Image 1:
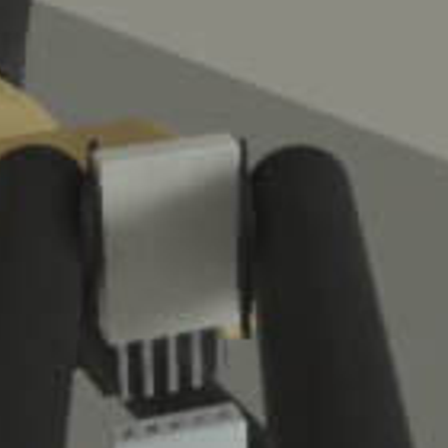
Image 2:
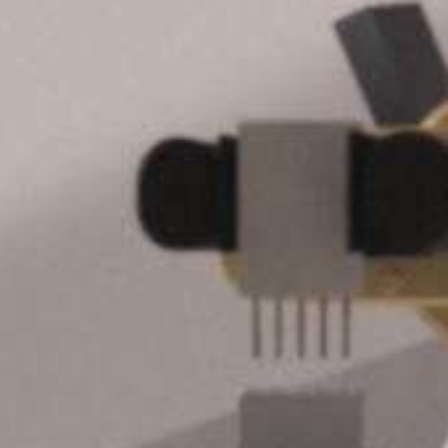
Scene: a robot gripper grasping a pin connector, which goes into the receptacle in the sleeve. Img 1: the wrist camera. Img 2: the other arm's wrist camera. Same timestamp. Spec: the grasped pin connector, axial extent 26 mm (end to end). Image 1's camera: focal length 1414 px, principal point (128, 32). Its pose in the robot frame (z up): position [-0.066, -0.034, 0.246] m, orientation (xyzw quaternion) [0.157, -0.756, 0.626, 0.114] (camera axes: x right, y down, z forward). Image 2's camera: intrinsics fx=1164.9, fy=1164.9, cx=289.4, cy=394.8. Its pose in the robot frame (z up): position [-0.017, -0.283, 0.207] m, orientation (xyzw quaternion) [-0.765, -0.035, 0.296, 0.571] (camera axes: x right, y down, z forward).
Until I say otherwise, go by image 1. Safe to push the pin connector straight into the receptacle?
Yes. It's lined up and straight, so slide it straight in.

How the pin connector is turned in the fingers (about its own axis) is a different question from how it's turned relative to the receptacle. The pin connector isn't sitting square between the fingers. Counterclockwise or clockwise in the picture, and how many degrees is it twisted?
Counterclockwise, 17°

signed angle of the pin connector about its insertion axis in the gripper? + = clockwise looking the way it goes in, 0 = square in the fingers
-17°
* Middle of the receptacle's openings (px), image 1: (174, 423)
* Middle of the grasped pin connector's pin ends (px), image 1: (172, 389)
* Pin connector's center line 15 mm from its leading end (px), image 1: (168, 255)
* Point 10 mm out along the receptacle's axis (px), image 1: (171, 336)
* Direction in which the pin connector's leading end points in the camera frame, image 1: [0.04, 0.95, 0.31]
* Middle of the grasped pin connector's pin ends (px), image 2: (301, 358)
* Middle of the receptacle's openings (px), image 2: (301, 390)
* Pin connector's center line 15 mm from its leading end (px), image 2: (301, 225)
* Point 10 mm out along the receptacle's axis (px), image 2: (301, 304)
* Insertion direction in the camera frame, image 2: [0.00, 0.97, 0.22]
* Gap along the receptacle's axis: 3.8 mm
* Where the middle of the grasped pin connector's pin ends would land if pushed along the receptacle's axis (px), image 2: (301, 390)
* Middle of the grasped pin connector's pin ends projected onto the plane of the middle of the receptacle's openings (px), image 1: (173, 422)

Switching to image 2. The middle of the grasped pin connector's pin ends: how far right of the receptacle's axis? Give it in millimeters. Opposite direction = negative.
0.0
